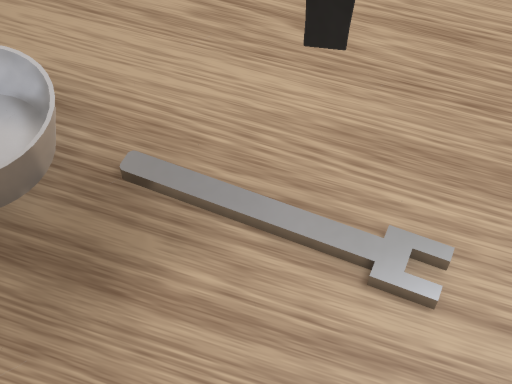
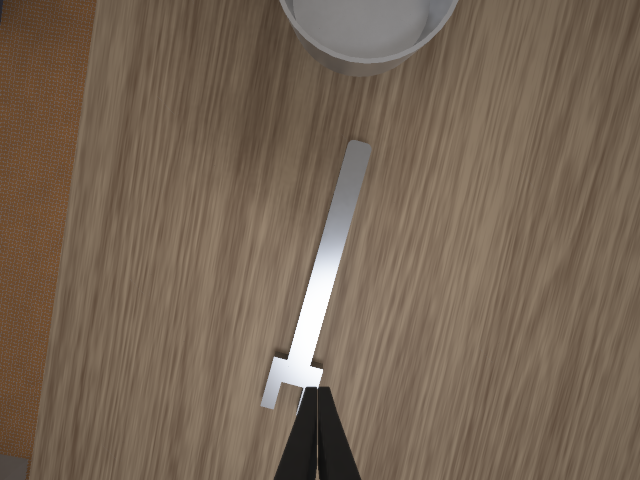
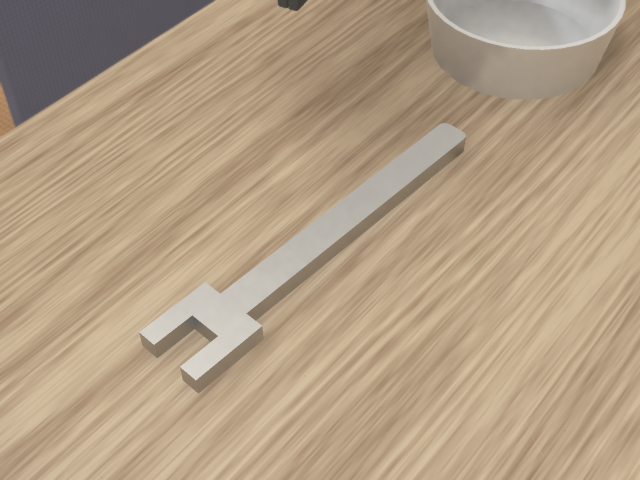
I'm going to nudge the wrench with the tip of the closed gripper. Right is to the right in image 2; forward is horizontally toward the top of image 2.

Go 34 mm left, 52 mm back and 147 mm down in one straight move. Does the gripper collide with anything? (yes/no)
no
